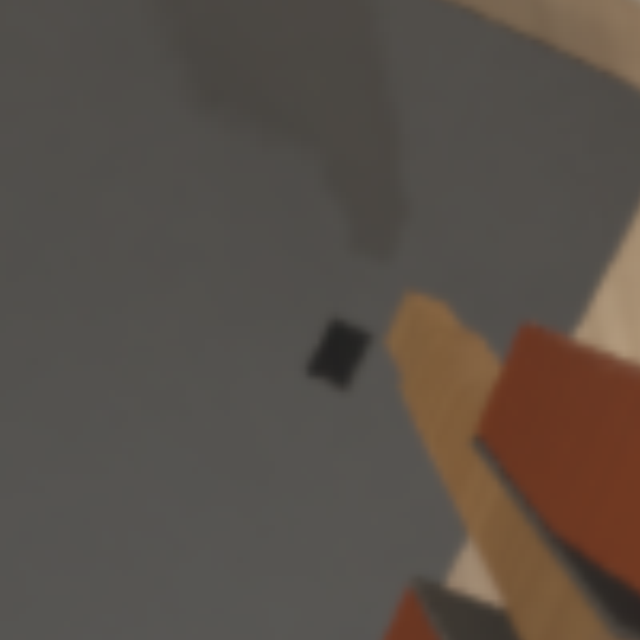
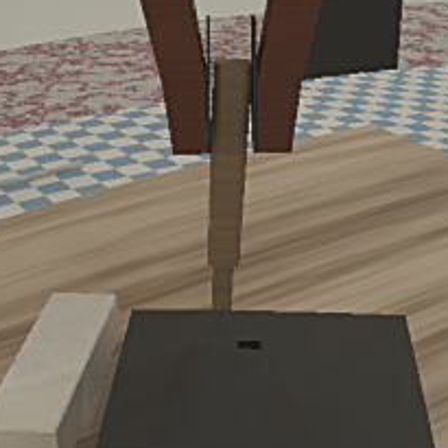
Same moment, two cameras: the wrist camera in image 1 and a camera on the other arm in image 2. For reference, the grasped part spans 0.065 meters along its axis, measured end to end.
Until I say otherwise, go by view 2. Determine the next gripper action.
Tilt the grasped part's back end 2° left, pivoting on its tip. Twist it 4° clockwise, as seen from its back end. Move the grasped part 7 mm right and 2 mm toward the camera. Then slide it straight in.
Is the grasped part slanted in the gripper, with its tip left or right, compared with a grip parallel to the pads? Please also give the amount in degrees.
Left, 3°
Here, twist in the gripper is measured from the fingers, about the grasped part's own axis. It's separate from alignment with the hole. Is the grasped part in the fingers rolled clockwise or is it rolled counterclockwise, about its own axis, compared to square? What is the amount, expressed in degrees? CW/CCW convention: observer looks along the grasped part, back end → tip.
Unclear from this view: probably between 19° clockwise and 9° counterclockwise. I'd look again from closer, or from another side.
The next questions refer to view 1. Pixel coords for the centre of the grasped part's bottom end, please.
(414, 322)
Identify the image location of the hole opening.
(339, 354)
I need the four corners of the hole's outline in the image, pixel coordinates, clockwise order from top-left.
(332, 317), (373, 336), (346, 390), (305, 372)
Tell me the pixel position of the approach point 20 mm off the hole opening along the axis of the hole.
(380, 424)
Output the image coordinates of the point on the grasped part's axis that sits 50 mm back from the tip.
(562, 570)
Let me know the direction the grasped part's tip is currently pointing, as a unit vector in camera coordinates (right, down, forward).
[0.04, -0.21, 0.98]
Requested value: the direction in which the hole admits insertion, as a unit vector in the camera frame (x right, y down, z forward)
[0.02, -0.17, 0.99]
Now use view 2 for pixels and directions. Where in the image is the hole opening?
(249, 344)
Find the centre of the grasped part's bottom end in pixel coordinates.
(221, 307)
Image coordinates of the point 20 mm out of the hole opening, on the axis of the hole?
(250, 277)
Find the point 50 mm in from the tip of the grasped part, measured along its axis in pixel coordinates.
(230, 123)
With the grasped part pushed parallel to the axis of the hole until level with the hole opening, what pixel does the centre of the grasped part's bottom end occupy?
(221, 340)
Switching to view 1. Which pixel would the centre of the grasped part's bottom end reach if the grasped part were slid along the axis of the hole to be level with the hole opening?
(391, 291)
